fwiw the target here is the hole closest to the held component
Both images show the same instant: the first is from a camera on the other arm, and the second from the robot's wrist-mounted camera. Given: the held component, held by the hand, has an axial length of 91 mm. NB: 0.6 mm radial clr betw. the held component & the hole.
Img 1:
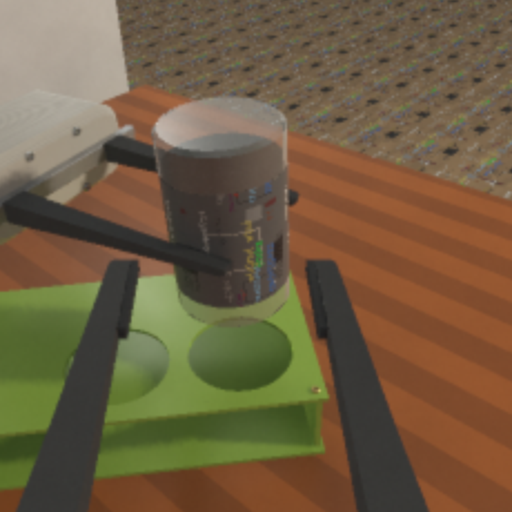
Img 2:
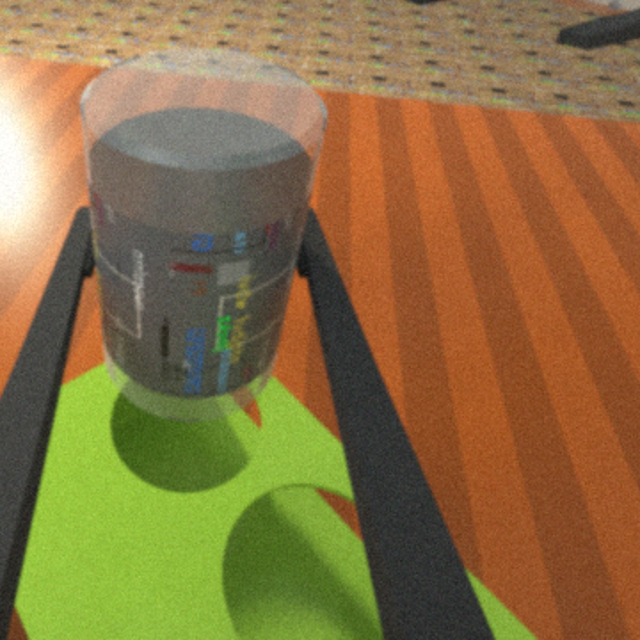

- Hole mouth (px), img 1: [239, 351]
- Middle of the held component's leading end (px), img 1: [233, 291]
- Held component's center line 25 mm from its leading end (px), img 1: [230, 251]
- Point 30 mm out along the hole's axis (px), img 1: [237, 309]
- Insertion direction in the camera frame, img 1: [0.06, 0.80, 0.60]
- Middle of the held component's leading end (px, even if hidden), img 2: [190, 347]
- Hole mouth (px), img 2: [186, 416]
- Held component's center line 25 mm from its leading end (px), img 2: [193, 294]
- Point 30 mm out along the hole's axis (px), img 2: [187, 367]
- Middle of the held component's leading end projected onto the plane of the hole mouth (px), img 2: [189, 419]
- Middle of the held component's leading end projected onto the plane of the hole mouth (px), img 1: [237, 351]
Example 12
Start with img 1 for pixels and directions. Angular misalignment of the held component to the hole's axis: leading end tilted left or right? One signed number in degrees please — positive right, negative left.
1
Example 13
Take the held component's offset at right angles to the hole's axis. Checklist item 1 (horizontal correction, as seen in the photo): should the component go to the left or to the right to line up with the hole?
Right
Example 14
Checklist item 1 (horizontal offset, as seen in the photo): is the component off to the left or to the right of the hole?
Left
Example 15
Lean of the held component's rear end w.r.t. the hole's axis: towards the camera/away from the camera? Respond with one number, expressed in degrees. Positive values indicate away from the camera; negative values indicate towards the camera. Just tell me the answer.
-1
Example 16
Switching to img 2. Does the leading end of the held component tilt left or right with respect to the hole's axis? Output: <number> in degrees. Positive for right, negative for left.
-1
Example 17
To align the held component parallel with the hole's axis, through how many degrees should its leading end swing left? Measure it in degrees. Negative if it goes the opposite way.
-1
